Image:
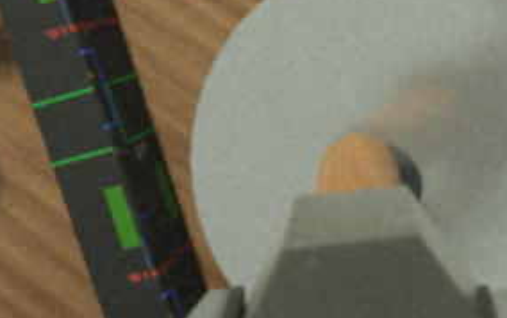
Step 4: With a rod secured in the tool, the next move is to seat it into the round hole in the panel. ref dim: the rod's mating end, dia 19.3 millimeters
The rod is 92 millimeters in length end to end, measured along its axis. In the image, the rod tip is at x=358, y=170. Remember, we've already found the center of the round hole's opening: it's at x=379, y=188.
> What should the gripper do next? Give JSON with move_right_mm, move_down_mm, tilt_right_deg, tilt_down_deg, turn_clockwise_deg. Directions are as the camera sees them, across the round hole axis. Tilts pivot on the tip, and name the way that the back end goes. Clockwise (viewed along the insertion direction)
{"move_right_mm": 4.9, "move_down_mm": 5.0, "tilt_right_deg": -11, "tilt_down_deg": 1, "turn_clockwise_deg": 0}

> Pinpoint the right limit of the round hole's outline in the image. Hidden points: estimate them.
x=421, y=190

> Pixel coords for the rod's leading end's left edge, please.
x=327, y=170

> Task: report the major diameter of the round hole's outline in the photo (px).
84 px

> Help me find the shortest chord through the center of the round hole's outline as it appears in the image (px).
79 px

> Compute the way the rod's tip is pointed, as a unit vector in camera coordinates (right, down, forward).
[-0.01, -0.16, 0.99]

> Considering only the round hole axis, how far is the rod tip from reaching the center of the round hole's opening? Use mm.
3 mm

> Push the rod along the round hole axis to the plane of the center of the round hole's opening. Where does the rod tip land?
x=360, y=168
